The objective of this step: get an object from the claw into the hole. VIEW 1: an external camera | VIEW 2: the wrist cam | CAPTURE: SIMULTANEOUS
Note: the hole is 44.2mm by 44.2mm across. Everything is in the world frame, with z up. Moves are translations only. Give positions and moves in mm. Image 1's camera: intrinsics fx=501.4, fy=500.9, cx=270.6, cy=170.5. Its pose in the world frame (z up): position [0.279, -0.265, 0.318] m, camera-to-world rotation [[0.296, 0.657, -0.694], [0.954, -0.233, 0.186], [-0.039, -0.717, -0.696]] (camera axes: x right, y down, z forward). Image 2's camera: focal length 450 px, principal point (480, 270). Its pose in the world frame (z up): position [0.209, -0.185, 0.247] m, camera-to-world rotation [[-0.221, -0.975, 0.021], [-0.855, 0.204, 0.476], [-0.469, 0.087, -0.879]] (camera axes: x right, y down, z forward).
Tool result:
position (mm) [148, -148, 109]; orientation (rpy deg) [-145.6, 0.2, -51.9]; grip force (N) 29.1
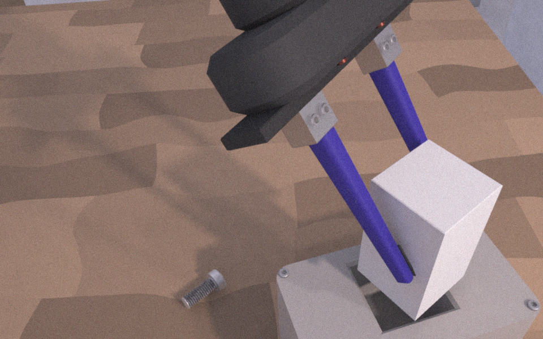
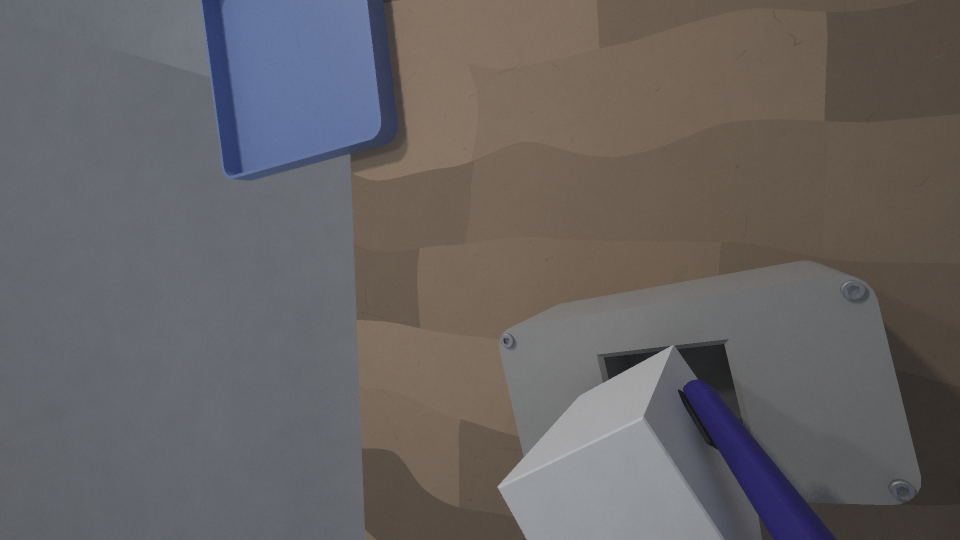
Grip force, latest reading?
29.1 N
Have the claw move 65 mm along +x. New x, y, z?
[213, -148, 109]
